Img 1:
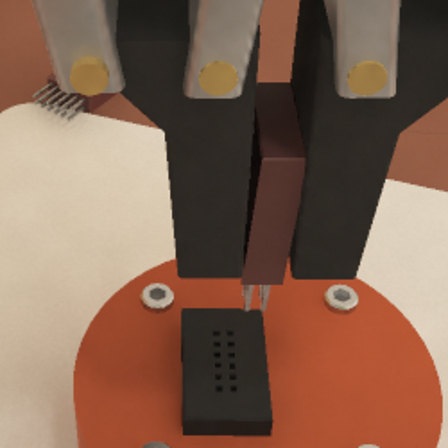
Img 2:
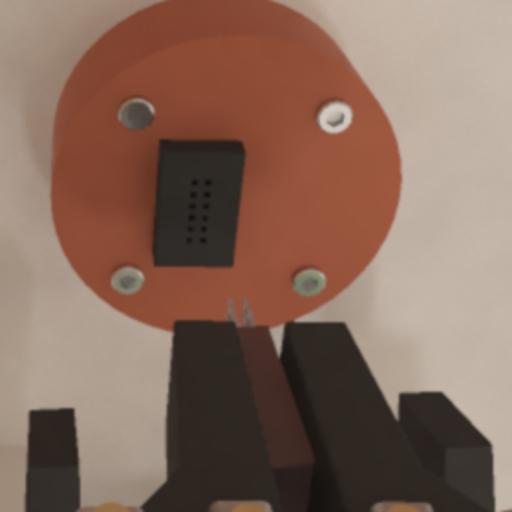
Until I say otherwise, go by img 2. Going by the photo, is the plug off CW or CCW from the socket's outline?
It's off 3° CCW.
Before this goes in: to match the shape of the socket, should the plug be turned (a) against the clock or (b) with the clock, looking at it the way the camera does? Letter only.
b
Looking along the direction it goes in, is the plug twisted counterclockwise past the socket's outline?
Yes.
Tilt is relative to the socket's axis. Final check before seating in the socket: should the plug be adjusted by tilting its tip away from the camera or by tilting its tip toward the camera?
It should be adjusted by tilting its tip 3° away from the camera.
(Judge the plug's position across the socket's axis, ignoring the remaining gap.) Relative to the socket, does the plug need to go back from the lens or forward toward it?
Forward toward the lens, 6 mm.
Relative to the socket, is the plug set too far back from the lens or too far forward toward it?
Too far back from the lens, 6 mm.
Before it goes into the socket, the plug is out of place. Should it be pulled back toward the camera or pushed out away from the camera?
Pulled back
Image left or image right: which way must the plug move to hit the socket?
Image left
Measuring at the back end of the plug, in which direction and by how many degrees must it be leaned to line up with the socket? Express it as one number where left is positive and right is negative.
+2°
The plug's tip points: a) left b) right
a
